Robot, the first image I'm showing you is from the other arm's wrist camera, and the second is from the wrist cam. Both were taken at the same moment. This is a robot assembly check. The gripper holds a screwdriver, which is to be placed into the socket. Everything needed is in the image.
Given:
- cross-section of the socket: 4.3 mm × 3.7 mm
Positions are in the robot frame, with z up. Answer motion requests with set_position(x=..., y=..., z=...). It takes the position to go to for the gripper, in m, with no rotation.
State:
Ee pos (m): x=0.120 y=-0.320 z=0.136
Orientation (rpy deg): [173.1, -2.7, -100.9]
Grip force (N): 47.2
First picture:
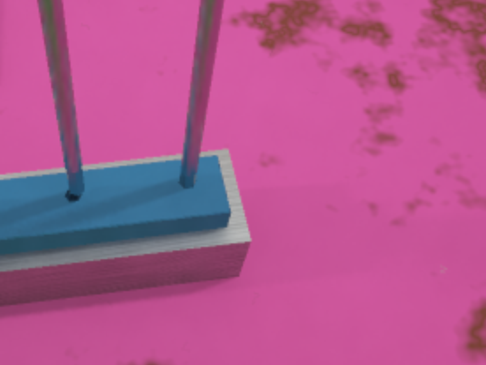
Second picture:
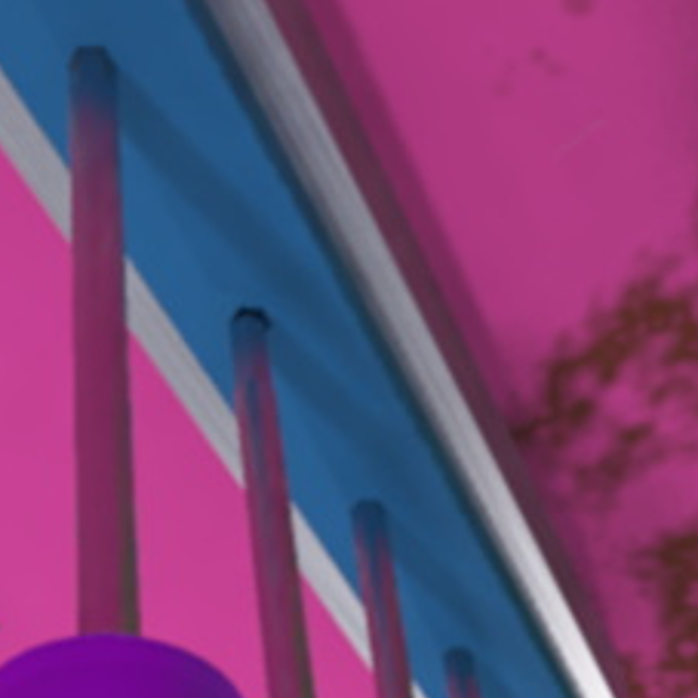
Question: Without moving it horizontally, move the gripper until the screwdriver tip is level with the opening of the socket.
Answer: set_position(x=0.120, y=-0.320, z=0.134)
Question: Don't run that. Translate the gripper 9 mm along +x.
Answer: set_position(x=0.129, y=-0.320, z=0.136)
